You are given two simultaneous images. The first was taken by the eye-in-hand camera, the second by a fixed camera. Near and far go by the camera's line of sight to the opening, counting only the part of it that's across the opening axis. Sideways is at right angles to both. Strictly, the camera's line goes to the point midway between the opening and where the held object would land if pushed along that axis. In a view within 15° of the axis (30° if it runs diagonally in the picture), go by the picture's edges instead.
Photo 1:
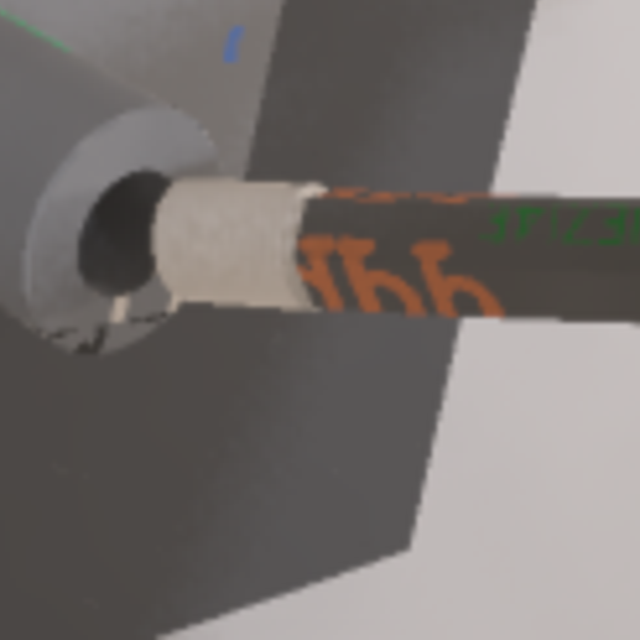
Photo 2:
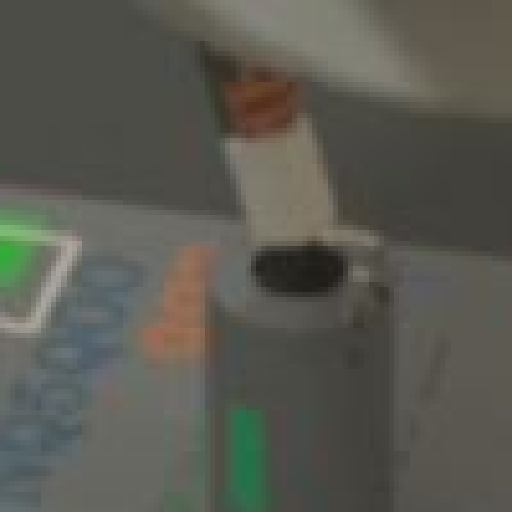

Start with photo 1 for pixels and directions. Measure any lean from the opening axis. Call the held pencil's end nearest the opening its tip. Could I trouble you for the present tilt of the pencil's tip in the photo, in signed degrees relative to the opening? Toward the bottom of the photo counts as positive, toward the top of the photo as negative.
+22°

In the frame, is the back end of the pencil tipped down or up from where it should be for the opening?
up

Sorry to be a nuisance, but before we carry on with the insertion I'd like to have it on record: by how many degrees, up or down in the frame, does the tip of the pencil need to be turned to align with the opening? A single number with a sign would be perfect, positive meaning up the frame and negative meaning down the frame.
+22°

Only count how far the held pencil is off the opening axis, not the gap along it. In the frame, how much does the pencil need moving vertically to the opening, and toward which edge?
1.6 mm, toward the bottom edge

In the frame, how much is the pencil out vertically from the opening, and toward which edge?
1.6 mm, toward the top edge

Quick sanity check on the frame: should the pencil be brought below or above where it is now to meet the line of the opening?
Below

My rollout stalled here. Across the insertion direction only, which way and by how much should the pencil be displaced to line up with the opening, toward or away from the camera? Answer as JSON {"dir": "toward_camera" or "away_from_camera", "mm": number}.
{"dir": "toward_camera", "mm": 1.4}

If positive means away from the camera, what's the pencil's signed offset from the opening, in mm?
+1.4 mm
